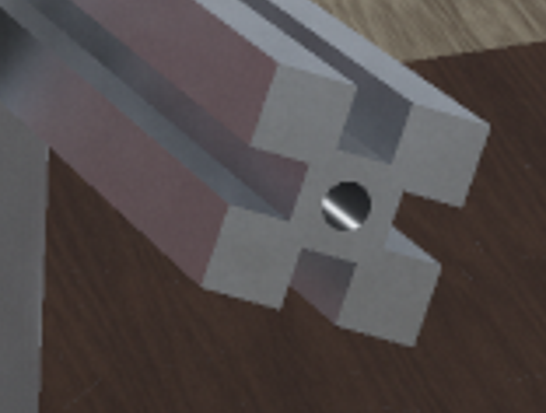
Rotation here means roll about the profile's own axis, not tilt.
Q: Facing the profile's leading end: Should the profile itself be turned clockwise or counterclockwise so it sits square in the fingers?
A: Counterclockwise
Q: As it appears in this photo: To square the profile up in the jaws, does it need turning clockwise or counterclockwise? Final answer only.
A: Counterclockwise
